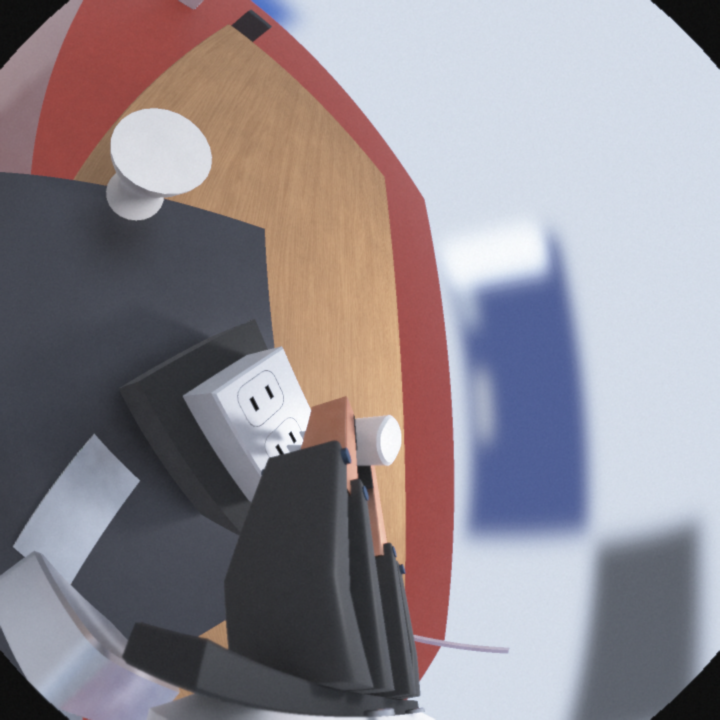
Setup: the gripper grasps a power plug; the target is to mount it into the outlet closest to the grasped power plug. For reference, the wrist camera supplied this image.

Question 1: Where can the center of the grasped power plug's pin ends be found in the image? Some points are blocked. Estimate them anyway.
(295, 442)
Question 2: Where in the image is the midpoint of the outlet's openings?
(286, 443)
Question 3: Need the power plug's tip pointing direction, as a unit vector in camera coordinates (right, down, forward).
[-0.85, 0.18, 0.50]
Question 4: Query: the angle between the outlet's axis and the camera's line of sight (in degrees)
43.3°
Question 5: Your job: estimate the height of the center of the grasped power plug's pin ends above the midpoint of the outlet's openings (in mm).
7.7 mm
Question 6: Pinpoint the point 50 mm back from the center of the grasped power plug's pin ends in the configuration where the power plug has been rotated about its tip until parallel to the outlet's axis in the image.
(373, 446)
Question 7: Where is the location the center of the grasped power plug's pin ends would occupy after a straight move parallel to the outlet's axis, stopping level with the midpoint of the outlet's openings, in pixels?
(285, 442)
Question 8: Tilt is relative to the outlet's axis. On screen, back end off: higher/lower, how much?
Higher, 2.8°
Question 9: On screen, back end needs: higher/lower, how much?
Lower, 2.8°
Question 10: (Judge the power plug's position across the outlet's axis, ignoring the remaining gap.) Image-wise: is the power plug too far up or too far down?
Too far up
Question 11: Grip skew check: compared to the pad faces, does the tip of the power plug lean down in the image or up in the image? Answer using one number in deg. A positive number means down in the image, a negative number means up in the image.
3.1
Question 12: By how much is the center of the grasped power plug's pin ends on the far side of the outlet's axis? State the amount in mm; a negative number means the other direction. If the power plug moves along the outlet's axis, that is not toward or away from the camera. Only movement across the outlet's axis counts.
-0.5
